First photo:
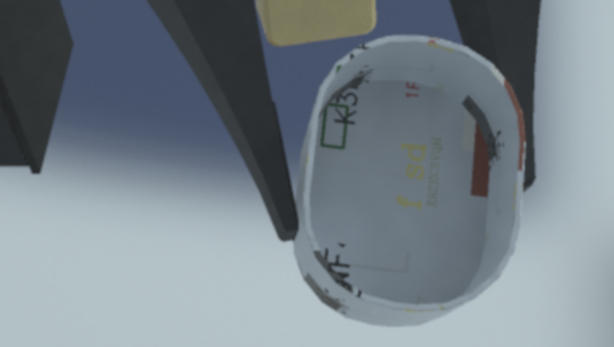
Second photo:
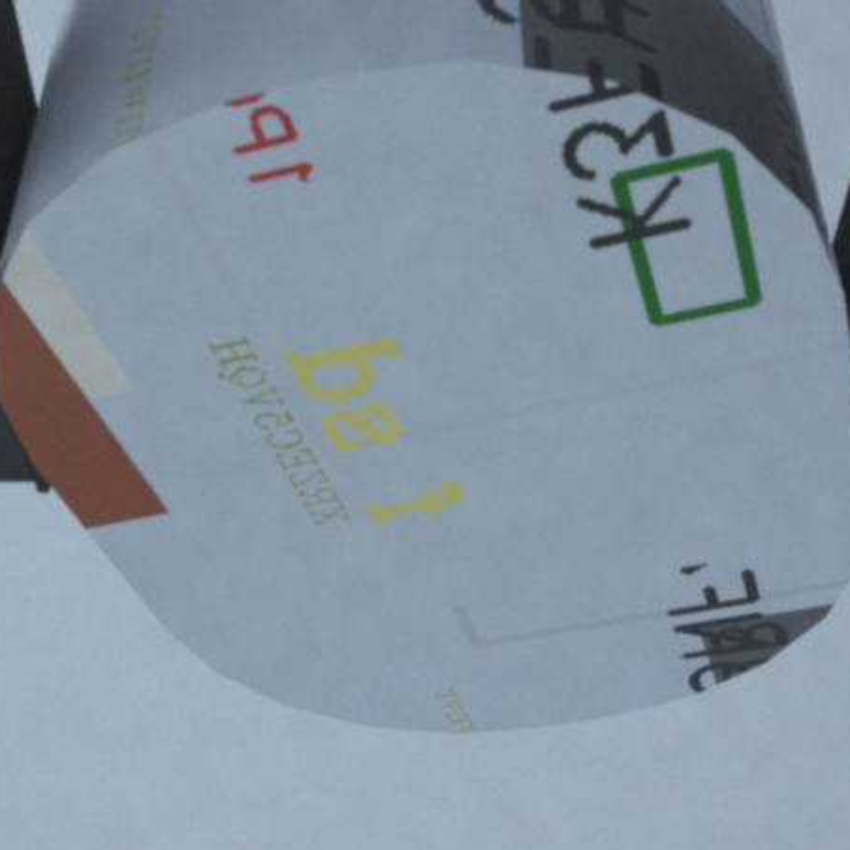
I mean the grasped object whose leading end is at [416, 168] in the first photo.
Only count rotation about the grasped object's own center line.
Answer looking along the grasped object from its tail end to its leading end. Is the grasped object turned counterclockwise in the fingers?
yes
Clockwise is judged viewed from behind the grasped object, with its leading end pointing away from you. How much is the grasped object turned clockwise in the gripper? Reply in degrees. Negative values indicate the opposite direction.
-17.6
